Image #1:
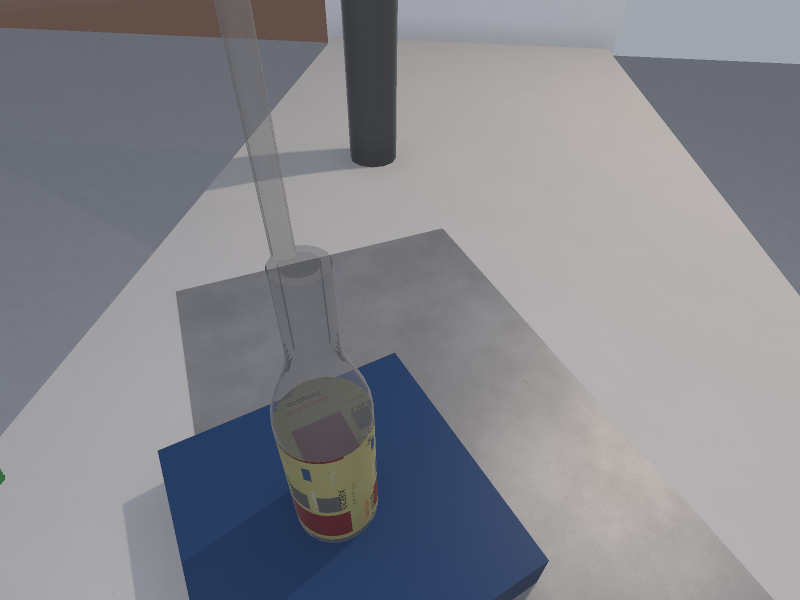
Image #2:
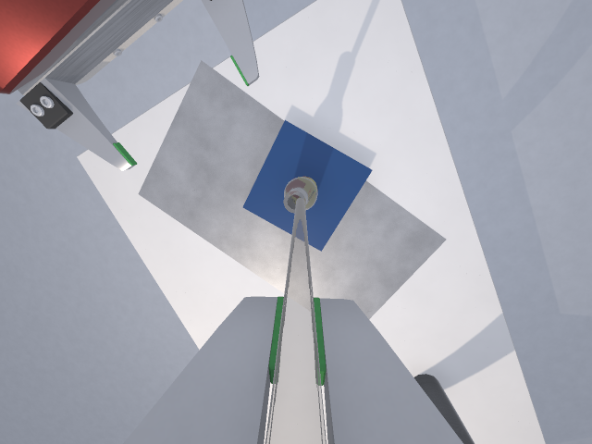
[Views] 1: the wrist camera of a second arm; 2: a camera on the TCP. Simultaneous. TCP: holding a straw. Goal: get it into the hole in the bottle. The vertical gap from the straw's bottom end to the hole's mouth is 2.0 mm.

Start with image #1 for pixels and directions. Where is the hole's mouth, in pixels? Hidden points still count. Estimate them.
(299, 264)

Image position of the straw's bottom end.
(283, 253)

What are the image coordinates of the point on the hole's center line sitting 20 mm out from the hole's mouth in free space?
(288, 196)

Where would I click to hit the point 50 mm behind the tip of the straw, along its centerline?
(240, 40)

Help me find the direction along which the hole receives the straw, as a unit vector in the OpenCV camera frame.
[-0.02, 0.75, 0.67]

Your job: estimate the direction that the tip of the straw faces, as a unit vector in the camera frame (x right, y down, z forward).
[0.02, 0.79, 0.61]

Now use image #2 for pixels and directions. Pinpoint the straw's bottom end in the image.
(300, 202)

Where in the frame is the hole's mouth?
(294, 202)

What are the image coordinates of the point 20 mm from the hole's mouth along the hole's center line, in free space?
(291, 205)

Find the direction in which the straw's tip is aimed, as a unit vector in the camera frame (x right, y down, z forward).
[0.03, -0.28, 0.96]

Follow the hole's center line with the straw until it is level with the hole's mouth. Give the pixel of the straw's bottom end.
(300, 201)

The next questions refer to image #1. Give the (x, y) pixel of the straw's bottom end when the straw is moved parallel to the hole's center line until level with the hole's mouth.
(284, 259)

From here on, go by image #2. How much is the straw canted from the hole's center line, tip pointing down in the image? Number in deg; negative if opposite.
-3

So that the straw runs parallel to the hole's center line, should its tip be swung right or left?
Right

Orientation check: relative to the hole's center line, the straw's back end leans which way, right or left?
Right

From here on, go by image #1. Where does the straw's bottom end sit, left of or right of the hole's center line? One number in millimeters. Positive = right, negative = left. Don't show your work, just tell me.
-3.4
